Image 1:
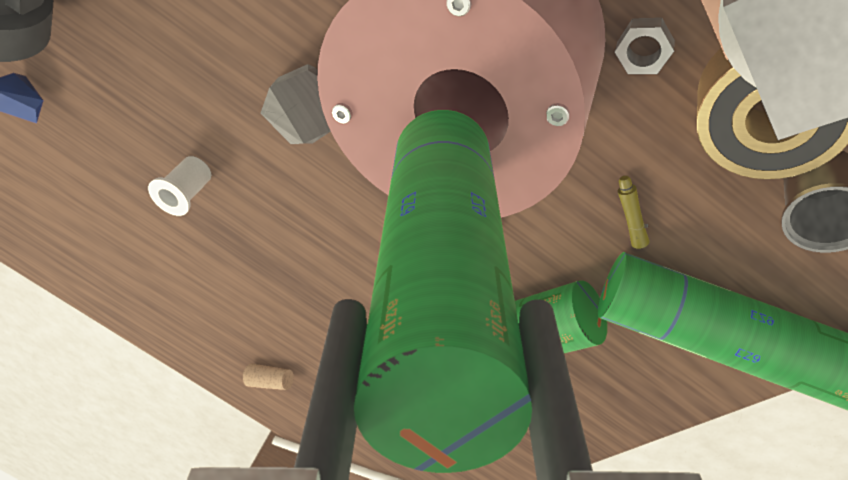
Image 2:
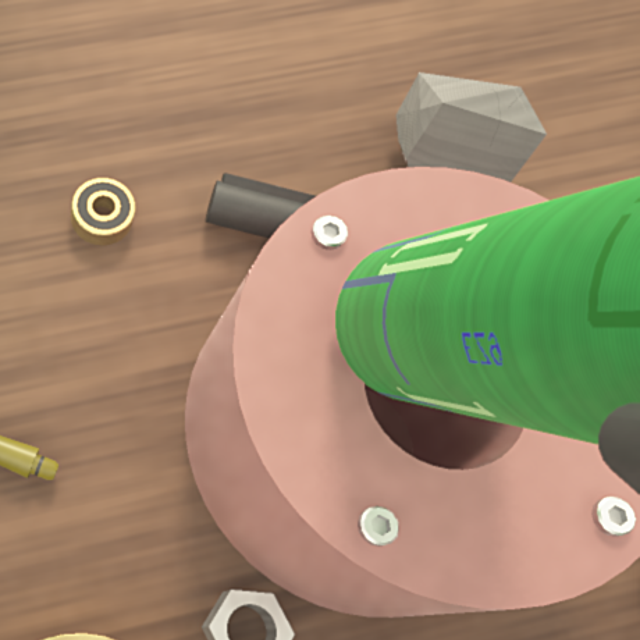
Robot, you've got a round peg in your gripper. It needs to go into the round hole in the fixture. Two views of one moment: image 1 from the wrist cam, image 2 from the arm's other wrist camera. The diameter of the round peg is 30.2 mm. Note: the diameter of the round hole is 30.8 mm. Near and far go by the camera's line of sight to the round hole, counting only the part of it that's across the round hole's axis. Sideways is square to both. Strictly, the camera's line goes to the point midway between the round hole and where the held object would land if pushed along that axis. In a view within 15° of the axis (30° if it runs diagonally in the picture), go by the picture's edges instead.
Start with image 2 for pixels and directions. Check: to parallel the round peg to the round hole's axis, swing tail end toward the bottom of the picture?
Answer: no

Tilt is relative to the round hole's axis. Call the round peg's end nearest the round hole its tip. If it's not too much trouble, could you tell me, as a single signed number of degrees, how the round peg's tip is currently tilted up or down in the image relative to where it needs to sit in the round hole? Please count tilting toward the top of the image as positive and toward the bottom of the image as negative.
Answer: +15°

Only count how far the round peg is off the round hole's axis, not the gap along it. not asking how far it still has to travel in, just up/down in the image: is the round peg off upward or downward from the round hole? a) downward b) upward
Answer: b

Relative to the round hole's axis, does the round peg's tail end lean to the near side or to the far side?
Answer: near side

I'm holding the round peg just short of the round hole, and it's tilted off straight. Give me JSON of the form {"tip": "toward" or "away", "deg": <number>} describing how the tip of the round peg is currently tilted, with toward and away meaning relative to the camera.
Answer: {"tip": "away", "deg": 14}

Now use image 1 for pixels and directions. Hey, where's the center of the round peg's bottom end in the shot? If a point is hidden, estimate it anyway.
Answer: (442, 155)

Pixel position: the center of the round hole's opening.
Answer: (460, 115)

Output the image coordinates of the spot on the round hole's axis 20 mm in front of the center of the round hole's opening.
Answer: (441, 149)

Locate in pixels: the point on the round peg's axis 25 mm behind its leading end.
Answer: (442, 190)

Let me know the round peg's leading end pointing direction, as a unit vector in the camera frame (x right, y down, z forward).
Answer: [0.02, -0.52, 0.85]

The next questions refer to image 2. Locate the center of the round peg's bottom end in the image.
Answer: (417, 320)

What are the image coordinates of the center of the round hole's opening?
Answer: (445, 387)

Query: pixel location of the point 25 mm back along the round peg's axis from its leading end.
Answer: (480, 319)

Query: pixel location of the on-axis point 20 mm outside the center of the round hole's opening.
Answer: (501, 354)

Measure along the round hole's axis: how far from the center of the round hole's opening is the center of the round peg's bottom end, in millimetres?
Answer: 5.4 mm

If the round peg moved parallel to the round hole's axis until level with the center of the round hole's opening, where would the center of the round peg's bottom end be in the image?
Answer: (405, 330)

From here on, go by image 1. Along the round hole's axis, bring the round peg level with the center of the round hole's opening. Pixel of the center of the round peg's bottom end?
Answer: (447, 146)

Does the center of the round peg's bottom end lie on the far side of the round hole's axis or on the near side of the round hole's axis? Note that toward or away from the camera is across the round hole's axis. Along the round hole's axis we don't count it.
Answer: far side

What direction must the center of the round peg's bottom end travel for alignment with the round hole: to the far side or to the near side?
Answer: near side
